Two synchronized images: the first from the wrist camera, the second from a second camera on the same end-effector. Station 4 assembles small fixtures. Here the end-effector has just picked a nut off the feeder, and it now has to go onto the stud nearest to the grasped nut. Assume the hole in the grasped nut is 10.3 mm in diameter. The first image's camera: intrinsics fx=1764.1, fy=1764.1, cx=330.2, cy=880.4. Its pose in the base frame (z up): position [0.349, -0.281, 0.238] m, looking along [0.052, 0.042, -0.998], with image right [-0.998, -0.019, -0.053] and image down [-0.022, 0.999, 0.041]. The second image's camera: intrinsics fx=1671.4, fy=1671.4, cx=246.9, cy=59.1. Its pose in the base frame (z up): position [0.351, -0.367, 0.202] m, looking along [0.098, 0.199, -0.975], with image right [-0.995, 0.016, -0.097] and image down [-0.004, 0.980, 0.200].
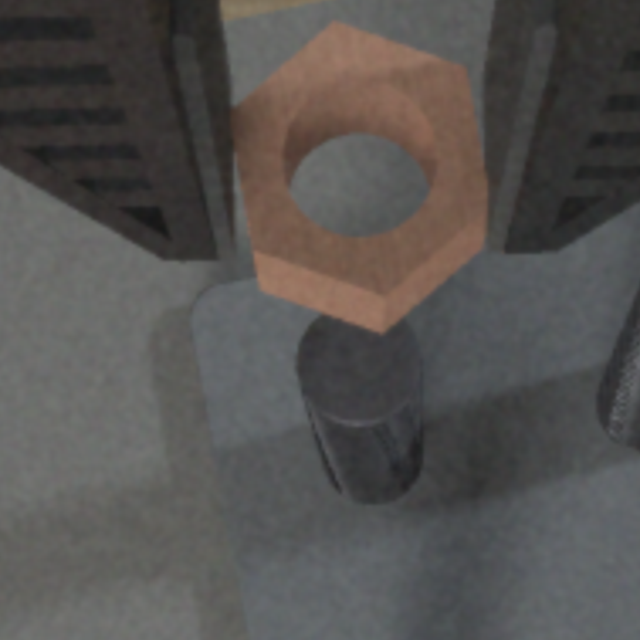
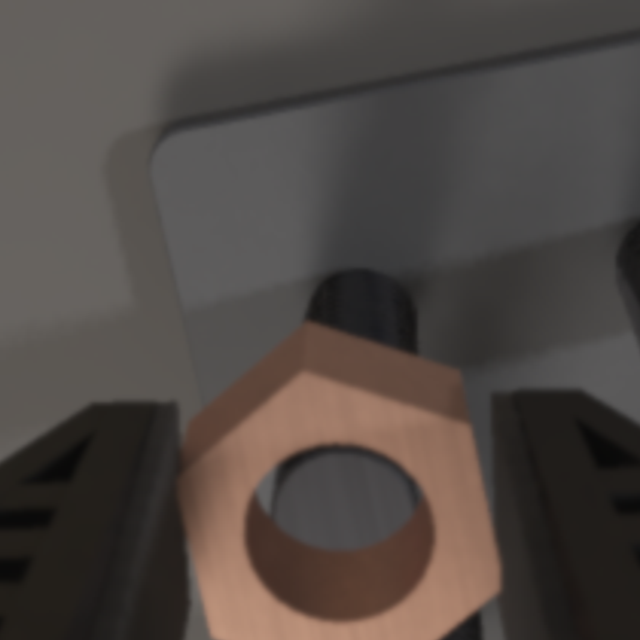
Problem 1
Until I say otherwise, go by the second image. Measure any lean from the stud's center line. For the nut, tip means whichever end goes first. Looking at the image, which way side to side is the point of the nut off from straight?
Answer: Left
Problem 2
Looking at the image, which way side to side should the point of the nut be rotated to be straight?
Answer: Right
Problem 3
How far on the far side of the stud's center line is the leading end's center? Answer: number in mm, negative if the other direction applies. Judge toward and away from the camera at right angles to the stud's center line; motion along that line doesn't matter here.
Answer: -8.4
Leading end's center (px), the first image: (359, 206)
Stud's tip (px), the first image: (359, 362)
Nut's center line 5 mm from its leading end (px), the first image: (359, 179)
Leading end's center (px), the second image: (339, 468)
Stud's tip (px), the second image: (343, 518)
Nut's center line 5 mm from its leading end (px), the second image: (339, 505)
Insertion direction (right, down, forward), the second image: [0.10, -0.20, 0.98]
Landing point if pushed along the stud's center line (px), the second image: (346, 397)
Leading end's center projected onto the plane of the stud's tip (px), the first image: (364, 252)
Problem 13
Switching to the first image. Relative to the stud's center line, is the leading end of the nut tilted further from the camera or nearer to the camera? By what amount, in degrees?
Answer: Nearer, 1°
